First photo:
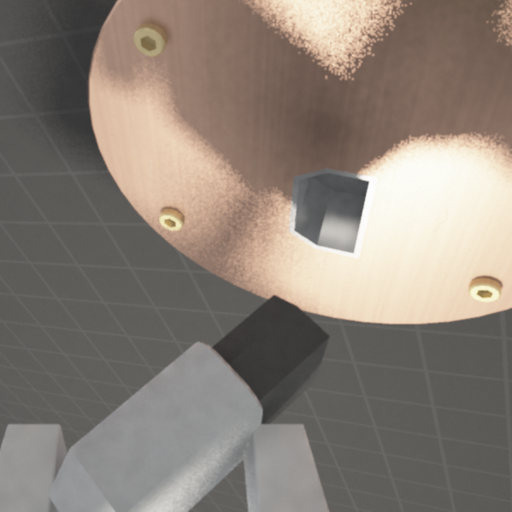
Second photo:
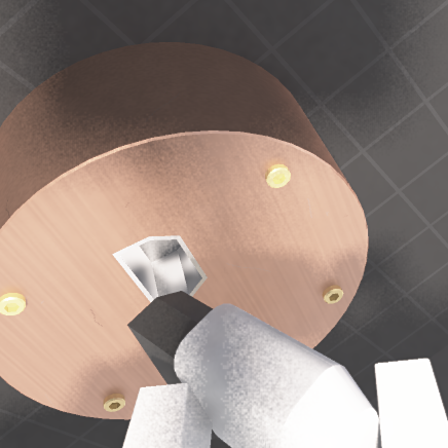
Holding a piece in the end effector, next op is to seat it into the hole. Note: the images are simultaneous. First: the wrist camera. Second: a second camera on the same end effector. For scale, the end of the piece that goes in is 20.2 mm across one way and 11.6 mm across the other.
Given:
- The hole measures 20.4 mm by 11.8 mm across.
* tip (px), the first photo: [297, 335]
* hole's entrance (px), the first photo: [328, 212]
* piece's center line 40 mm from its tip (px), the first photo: [110, 501]
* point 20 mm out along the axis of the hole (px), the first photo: [305, 301]
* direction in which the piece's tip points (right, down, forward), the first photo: [0.77, -0.56, 0.31]
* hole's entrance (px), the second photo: [165, 271]
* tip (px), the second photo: [173, 336]
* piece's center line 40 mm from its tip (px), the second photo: [332, 443]
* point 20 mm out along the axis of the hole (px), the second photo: [182, 342]
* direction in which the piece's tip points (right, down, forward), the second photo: [-0.71, -0.20, 0.67]
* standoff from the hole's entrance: 23.0 mm
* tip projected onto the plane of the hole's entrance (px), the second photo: [154, 253]
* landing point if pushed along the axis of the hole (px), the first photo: [323, 233]

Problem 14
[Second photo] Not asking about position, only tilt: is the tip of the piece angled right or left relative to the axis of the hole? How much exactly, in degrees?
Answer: left, 28°

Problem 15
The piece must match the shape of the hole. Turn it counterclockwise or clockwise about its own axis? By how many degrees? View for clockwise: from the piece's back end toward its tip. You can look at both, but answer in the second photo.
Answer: counterclockwise, 4°

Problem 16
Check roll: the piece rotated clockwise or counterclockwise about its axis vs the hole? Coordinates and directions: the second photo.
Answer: clockwise

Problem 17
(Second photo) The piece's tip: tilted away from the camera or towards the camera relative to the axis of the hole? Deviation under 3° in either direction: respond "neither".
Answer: away

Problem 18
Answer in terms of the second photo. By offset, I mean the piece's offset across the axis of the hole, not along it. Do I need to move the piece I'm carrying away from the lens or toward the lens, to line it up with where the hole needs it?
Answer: I need to move it away from the lens.

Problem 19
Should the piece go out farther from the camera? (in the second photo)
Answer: Yes
